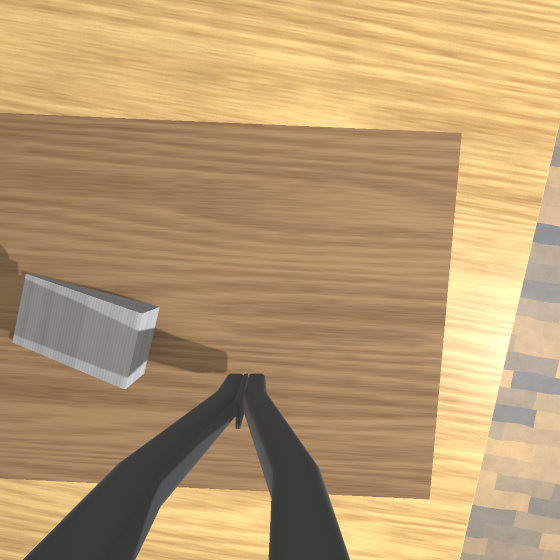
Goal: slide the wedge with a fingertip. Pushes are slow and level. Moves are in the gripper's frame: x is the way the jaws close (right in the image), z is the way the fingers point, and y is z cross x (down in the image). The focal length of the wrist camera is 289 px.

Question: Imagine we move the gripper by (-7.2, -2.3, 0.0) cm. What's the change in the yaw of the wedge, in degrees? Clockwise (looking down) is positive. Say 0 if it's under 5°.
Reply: 0

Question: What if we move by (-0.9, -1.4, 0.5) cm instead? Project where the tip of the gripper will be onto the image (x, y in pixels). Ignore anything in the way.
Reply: (231, 356)

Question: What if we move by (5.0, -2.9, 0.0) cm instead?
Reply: (341, 330)

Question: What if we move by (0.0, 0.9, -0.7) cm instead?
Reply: (244, 407)
